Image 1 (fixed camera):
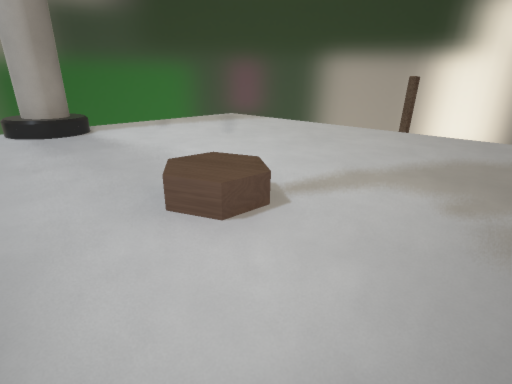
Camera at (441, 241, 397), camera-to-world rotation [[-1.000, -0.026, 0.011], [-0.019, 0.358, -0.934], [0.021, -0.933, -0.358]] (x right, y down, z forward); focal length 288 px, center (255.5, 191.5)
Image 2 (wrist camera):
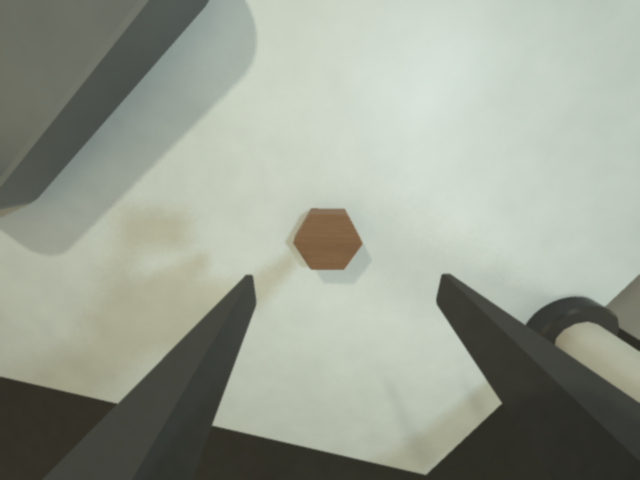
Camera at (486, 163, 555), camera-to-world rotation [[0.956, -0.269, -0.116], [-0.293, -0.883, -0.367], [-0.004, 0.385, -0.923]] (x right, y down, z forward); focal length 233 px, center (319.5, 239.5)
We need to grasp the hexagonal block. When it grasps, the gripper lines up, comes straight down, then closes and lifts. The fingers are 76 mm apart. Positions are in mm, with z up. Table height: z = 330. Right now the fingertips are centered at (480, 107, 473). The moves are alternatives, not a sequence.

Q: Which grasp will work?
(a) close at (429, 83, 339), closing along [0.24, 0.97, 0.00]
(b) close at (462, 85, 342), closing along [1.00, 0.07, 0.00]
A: (b)

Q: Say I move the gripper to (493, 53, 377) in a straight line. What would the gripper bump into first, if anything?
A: Nothing

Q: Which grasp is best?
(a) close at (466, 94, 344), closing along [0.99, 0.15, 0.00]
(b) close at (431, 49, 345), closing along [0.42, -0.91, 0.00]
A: (a)

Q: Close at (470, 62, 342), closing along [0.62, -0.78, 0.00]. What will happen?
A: A finger hits the hexagonal block on the way in.

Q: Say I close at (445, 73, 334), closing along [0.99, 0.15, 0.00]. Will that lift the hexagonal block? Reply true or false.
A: false

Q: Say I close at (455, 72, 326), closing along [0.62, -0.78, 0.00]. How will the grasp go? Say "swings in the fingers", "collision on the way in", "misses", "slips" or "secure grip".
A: collision on the way in

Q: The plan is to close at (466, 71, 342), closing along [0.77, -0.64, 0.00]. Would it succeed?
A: Yes.

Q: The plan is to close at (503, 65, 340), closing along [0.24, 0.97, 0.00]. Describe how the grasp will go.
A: A finger catches its edge, and pushes it aside.

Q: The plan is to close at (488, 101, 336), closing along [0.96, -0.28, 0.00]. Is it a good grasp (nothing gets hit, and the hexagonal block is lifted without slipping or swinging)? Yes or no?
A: No

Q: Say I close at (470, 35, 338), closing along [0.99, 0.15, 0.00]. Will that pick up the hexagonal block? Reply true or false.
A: false
